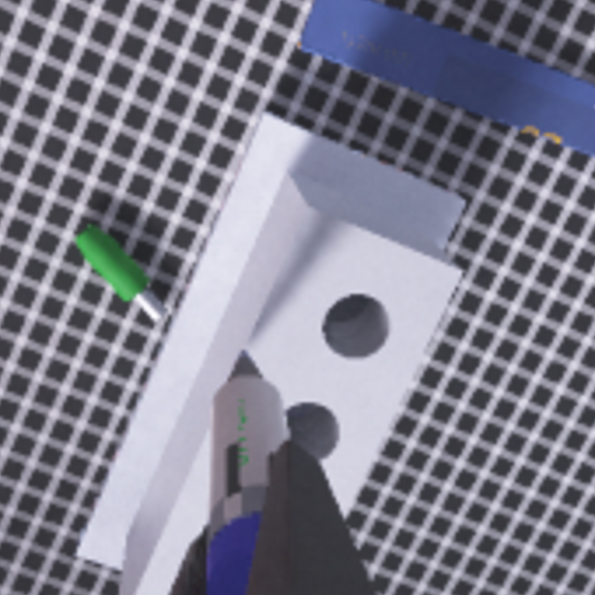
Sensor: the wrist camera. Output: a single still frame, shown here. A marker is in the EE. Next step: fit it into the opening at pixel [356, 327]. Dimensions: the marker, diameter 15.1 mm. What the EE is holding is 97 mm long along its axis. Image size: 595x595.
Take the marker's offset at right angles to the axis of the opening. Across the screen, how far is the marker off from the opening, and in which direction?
27.6 mm to the left
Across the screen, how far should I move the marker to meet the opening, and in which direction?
27.6 mm to the right
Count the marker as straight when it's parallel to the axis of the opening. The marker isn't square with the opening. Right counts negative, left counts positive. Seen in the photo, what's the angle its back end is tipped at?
1.6°
